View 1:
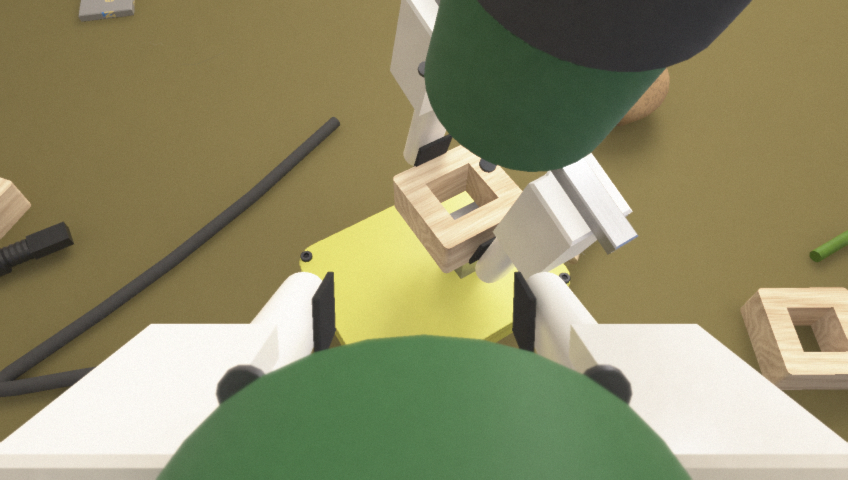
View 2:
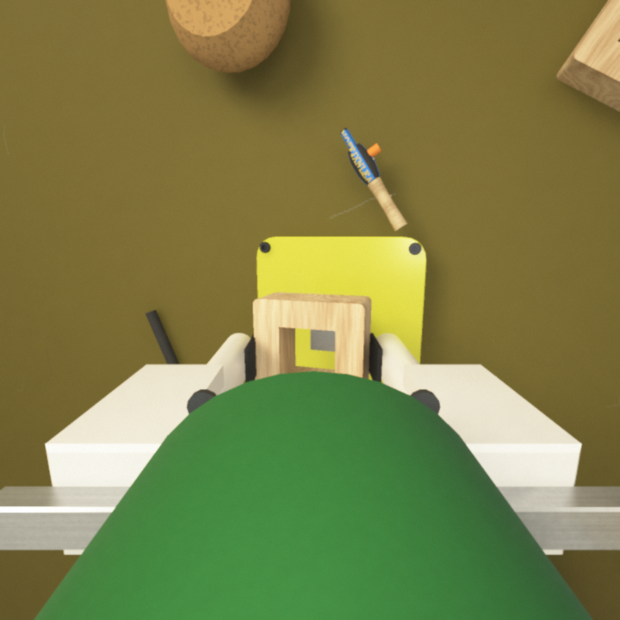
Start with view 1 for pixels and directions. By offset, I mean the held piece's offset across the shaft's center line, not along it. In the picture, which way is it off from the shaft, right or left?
left

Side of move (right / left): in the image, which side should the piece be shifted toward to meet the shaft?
Right
